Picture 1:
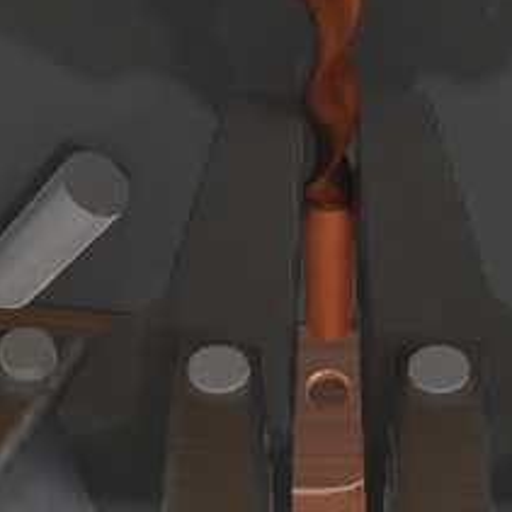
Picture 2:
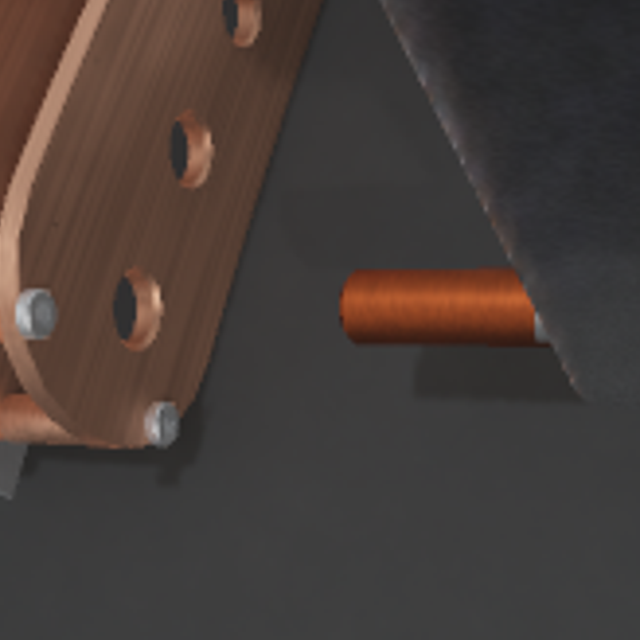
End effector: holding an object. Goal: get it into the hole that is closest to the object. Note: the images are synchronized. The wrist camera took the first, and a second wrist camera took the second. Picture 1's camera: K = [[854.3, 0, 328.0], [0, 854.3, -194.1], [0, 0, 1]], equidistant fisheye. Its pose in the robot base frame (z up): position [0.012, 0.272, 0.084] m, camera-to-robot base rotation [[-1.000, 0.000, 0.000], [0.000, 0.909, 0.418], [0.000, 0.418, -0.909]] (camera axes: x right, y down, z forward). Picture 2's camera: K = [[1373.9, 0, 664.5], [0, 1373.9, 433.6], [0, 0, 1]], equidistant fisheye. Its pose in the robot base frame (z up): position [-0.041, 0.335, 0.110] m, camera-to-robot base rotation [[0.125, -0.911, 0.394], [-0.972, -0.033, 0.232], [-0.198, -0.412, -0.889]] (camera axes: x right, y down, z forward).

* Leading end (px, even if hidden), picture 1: (328, 325)
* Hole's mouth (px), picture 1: (328, 389)
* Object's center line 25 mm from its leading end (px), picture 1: (328, 231)
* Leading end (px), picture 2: (352, 307)
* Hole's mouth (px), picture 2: (137, 308)
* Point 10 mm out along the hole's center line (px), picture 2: (225, 308)
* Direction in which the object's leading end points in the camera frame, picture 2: [-0.97, -0.03, 0.23]
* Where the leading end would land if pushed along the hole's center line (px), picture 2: (138, 308)
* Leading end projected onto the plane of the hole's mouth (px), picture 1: (328, 389)

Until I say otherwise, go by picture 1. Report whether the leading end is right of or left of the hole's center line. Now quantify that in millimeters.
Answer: 0.0 mm
